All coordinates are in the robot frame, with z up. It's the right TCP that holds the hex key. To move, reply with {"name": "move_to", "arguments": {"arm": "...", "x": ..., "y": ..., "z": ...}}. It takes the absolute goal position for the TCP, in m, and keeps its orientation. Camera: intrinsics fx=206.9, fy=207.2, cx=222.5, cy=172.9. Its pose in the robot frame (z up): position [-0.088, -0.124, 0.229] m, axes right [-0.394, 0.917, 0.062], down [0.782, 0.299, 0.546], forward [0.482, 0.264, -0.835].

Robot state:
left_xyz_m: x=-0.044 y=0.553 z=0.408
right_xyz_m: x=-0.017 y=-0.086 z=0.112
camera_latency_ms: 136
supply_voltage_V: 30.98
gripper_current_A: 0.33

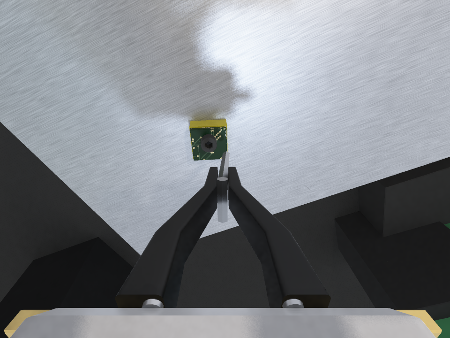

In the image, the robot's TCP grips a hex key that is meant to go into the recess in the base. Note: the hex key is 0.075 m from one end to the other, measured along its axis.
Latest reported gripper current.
0.33 A
